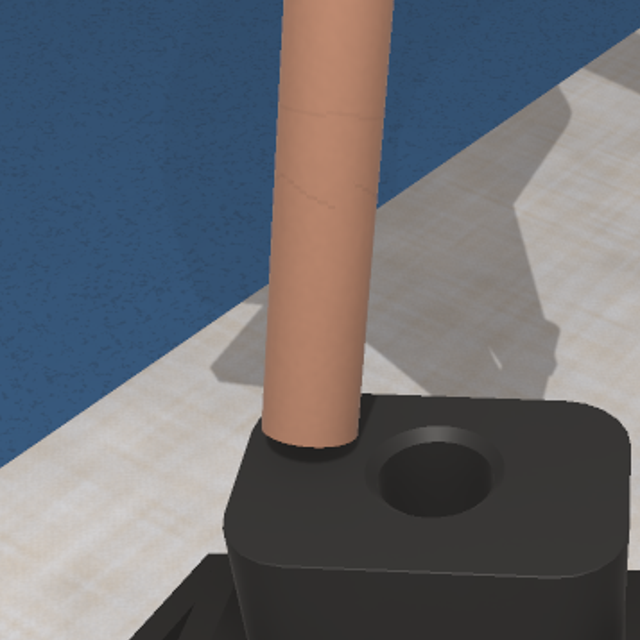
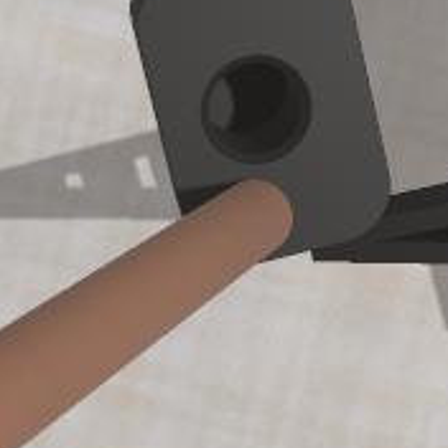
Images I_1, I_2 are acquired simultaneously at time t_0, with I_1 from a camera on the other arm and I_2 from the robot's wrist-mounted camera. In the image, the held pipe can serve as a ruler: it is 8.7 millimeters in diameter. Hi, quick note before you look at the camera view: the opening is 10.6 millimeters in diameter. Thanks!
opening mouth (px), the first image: (434, 470)
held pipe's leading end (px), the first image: (309, 429)
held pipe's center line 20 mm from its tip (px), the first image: (324, 212)
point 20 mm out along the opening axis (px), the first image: (421, 282)
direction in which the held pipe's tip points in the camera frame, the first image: [-0.13, 0.90, 0.41]
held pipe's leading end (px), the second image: (255, 217)
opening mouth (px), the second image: (256, 110)
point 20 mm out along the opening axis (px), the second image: (276, 140)
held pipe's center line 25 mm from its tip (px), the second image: (194, 259)
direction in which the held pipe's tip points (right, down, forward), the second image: [0.39, -0.24, 0.89]
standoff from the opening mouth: 1.7 mm
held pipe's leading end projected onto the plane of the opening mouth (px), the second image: (253, 213)
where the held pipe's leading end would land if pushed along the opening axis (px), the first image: (311, 444)
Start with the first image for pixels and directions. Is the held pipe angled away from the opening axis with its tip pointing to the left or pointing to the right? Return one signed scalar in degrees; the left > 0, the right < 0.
11
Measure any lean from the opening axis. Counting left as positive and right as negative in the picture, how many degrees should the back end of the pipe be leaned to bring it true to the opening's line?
11°
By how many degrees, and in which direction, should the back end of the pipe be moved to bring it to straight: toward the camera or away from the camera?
18°, toward the camera
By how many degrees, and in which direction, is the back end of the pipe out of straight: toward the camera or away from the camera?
18°, away from the camera
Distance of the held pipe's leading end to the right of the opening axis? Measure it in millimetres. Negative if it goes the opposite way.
-10.9
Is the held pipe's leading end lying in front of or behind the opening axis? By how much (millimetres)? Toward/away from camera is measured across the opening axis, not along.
5.5 mm behind
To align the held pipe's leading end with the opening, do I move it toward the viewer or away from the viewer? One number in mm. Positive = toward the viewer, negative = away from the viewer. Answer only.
5.5
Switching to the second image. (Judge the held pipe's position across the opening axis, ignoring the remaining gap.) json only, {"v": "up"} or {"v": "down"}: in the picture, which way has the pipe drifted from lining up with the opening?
{"v": "down"}
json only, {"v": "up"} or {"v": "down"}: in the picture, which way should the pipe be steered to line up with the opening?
{"v": "up"}
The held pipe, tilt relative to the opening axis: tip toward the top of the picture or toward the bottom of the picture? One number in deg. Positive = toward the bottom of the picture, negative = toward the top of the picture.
1
